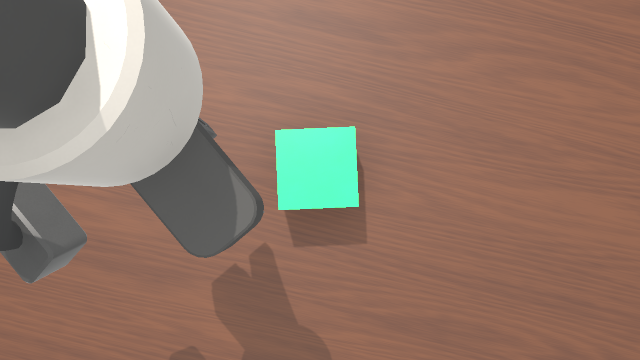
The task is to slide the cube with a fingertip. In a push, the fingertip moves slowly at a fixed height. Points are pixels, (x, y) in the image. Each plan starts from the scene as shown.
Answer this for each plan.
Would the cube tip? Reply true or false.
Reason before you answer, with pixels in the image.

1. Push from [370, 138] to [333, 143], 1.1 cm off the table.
Center of mass: [317, 170]
The push is 1.1 cm up, and the edge of the base is 3.8 cm past the center of mass.
Tipping takes table friction over about 3.5, and most tables have less.
Answer: false

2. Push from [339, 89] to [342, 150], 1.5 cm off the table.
Center of mass: [317, 170]
The push is 1.5 cm up, and the edge of the base is 3.7 cm past the center of mass.
Tipping takes table friction over about 2.5, and most tables have less.
Answer: false

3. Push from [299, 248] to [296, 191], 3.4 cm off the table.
Center of mass: [317, 170]
The push is 3.4 cm up, and the edge of the base is 3.5 cm past the center of mass.
Tipping takes table friction over about 1.0, and most tables have less.
Answer: false

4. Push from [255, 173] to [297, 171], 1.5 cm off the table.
Center of mass: [317, 170]
The push is 1.5 cm up, and the edge of the base is 3.2 cm past the center of mass.
Tipping takes table friction over about 2.1, and most tables have less.
Answer: false

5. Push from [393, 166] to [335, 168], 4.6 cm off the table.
Center of mass: [317, 170]
The push is 4.6 cm up, and the edge of the base is 3.2 cm past the center of mass.
Tipping takes table friction over about 0.7, and most tables have less.
Answer: false

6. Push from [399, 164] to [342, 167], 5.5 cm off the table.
Center of mass: [317, 170]
The push is 5.5 cm up, and the edge of the base is 3.2 cm past the center of mass.
Tipping takes table friction over about 0.6, and most tables have less.
Answer: false

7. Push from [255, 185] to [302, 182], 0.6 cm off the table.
Center of mass: [317, 170]
The push is 0.6 cm up, and the edge of the base is 3.3 cm past the center of mass.
Tipping takes table friction over about 5.5, and most tables have less.
Answer: false

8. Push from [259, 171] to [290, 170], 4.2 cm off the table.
Center of mass: [317, 170]
The push is 4.2 cm up, and the edge of the base is 3.2 cm past the center of mass.
Tipping takes table friction over about 0.8, and most tables have less.
Answer: false
